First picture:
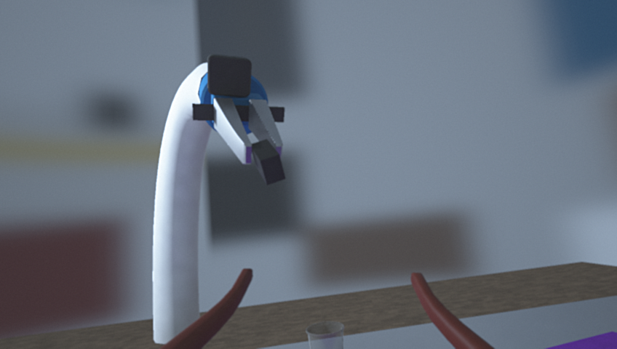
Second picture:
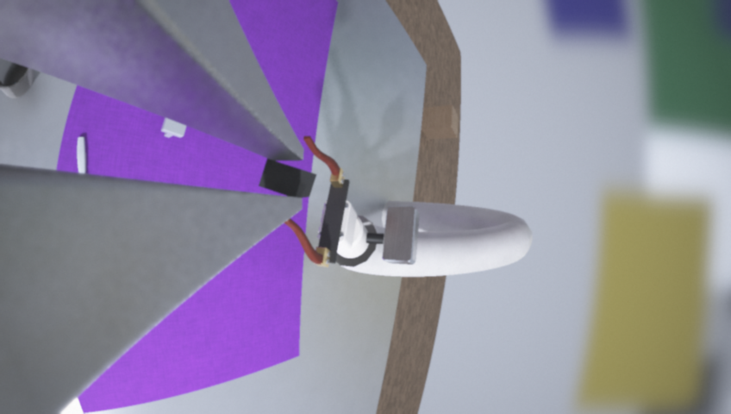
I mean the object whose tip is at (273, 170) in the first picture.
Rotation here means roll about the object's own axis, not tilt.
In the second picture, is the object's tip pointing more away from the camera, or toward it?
Away

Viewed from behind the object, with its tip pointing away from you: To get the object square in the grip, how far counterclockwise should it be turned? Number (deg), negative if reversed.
17

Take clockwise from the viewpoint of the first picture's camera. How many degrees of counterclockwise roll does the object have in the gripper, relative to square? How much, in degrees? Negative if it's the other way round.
17

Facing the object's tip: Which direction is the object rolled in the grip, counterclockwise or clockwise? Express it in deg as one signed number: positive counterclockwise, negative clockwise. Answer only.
17

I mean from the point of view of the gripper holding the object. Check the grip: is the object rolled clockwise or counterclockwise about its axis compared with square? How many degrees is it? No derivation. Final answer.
Clockwise, 17°
